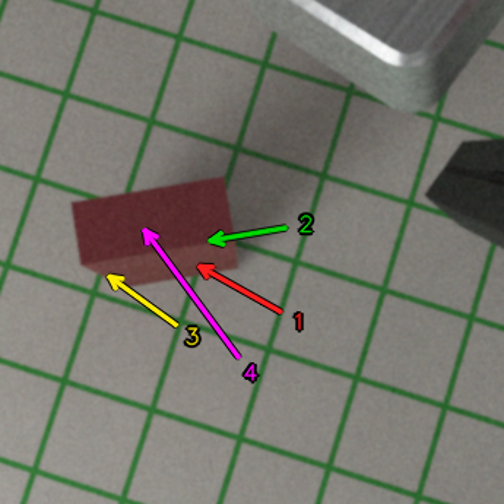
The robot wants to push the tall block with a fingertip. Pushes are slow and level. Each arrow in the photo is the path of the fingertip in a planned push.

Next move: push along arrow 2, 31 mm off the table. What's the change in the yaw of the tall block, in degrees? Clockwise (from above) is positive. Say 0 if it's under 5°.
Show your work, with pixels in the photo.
The push goes from [285, 227] to [210, 240].
In the photo, it goes mostly left.
The center of mass is at [167, 240]. Projected to the push's height, it's at [172, 247].
The push's line passes through the center of mass.
Pushing left, through the center of mass, slides it with almost no turn.
Answer: 0
